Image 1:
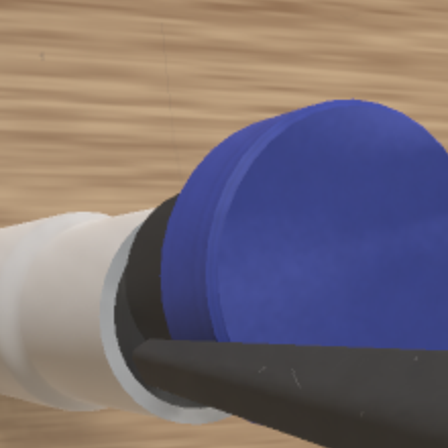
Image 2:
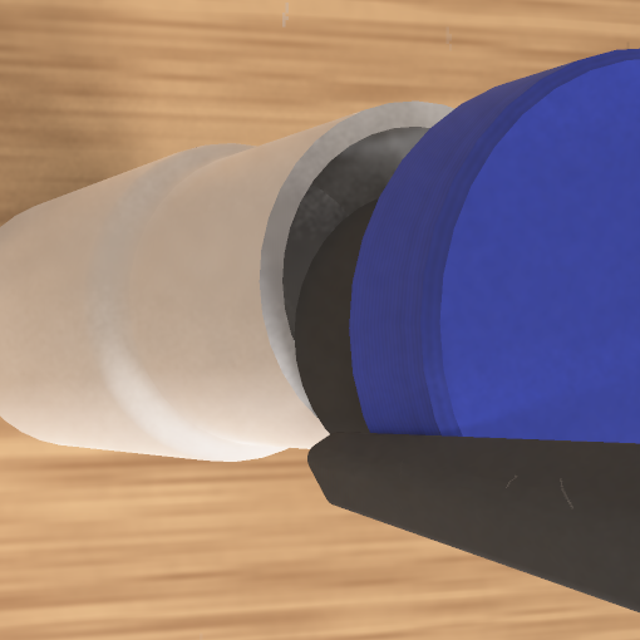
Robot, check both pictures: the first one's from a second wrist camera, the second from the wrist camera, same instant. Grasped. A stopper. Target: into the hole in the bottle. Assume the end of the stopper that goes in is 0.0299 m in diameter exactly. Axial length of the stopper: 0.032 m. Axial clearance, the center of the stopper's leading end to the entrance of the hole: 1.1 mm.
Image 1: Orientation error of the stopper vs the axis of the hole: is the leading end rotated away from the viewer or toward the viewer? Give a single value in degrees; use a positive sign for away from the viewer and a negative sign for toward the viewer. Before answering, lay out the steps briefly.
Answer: If it were straight, the stopper would be seen about 34° from end-on
It's seen about 34° from end-on
Its rear end leans 34 - 34 = 0°
Answer: 0

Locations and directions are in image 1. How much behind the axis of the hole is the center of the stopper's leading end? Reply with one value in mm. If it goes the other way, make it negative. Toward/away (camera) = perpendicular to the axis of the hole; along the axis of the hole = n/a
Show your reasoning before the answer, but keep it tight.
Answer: Image 1: leading end at (205, 279), hole at (199, 313)
Image 2: leading end at (421, 333), hole at (418, 280)
Let g be the gap along the axis, d the offset away from image 1's camera, and s the offset downward in image 1
s ≈ -5.3 mm
In image 1 it looks 0.7 mm out along the axis: 0.55 g + 0.83 d + 0.03 s = 0.7
In image 2 it looks -0.1 mm out along the axis: 0.56 g - 0.82 d + 0.09 s = -0.1
Solving: g = 1.1 mm, d = 0.3 mm
Answer: 0.3

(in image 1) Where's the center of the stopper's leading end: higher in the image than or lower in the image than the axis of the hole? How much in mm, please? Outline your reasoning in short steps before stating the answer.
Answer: Leading end at (205, 279), hole at (199, 313)
Gap along the axis ≈ 1.1 mm
Pushed straight in, it lands at (201, 279)
Its miss has a component of 33.9 px toward the top of the picture
Scale that way ≈ 6.36 px/mm
Offset = 33.9 / 6.36 = 5.3 mm
Answer: Higher, 5.3 mm
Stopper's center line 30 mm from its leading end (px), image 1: (347, 271)
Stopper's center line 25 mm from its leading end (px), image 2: (599, 323)
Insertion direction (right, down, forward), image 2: [-0.29, -0.06, 0.95]
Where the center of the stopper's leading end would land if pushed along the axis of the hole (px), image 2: (415, 334)

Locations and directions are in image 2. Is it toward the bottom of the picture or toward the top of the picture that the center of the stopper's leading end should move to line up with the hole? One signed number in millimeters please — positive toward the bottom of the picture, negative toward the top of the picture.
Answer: -5.3

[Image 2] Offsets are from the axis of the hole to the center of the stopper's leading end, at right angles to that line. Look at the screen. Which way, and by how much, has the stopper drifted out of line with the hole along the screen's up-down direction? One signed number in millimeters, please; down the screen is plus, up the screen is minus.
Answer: +5.3 mm
